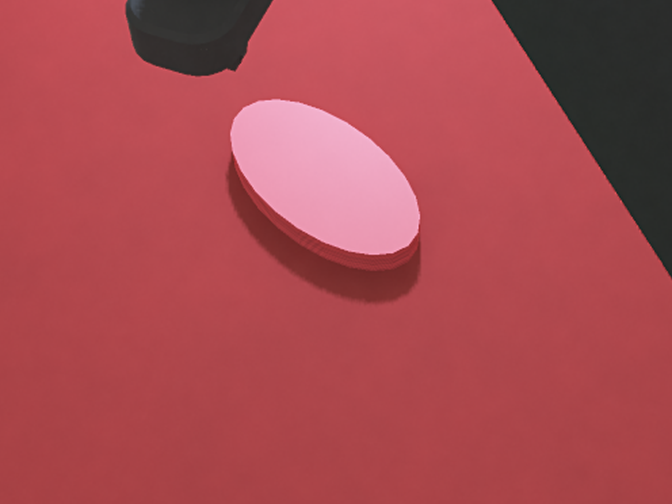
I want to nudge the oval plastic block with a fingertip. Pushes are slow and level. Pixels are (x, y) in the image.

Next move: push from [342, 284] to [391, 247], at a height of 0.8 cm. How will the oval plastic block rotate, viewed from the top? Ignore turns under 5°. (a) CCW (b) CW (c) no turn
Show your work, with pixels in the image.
In the image, it goes mostly right.
The center of mass is at [323, 182].
The push's line passes below the center of mass.
Pushing right, below the center of mass, turns it counterclockwise.
Answer: a
